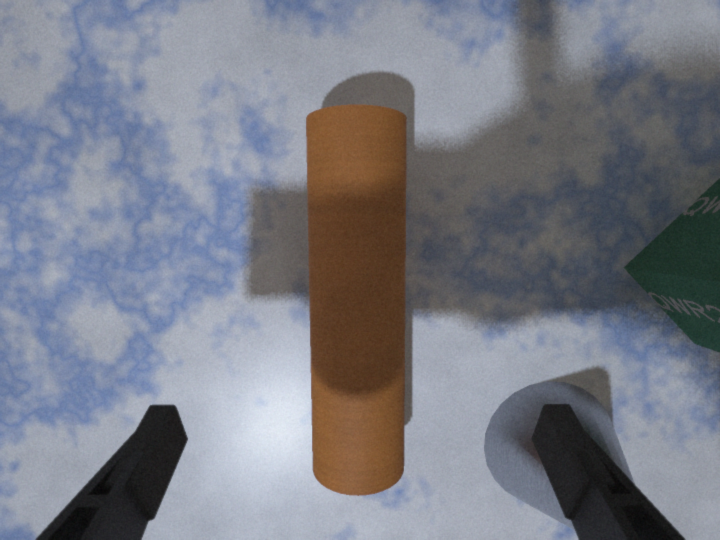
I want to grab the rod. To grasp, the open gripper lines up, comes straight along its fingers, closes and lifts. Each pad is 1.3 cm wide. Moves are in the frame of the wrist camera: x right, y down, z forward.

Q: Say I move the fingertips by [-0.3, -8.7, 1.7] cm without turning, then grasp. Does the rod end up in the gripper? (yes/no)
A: no

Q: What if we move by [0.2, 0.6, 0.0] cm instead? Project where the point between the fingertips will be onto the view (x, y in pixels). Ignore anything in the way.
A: [367, 442]

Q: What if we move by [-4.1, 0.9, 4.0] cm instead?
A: [255, 405]

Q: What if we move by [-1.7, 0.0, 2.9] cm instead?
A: [313, 391]

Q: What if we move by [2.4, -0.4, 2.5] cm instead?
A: [428, 382]

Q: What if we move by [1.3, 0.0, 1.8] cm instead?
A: [397, 400]

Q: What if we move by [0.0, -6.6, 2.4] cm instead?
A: [359, 207]

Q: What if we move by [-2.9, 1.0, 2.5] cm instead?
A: [277, 422]

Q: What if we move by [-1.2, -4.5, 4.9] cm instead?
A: [331, 267]
